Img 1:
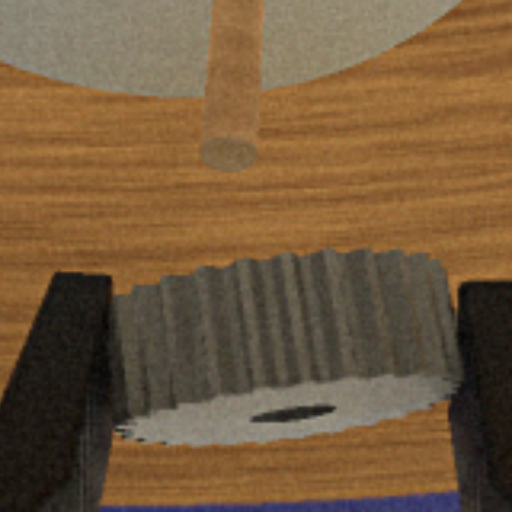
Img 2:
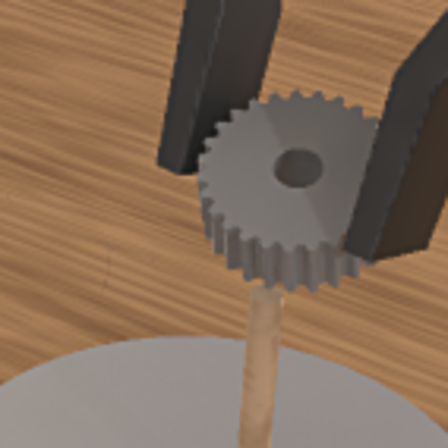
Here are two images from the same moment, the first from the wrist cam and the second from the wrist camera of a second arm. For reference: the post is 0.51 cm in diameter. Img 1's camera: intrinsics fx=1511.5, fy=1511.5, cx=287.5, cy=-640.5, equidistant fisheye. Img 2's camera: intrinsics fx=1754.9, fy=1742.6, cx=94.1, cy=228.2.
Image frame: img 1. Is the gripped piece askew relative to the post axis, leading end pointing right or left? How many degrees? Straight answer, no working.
10.0° left
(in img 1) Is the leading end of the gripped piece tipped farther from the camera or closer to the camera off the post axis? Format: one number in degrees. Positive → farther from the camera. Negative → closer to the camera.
-22.0
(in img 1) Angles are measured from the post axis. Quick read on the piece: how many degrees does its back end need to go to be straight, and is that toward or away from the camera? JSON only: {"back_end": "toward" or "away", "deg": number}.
{"back_end": "toward", "deg": 22.0}
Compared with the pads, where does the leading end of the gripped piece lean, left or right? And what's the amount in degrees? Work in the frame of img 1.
9.3° left
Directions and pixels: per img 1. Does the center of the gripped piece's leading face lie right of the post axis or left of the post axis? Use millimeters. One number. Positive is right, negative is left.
+4.5
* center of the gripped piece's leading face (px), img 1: (274, 297)
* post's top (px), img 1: (228, 154)
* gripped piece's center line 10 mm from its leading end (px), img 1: (292, 411)
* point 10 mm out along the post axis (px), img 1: (223, 238)
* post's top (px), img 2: (266, 294)
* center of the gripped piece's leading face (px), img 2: (299, 211)
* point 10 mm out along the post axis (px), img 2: (271, 237)
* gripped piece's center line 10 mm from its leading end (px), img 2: (298, 169)
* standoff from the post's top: 16.4 mm
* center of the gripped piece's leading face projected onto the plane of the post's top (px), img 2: (291, 305)
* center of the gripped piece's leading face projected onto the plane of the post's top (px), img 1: (278, 155)
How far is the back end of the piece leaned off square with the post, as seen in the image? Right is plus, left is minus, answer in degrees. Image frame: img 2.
-4.4°
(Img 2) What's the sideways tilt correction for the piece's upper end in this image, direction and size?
Right, 4.4°
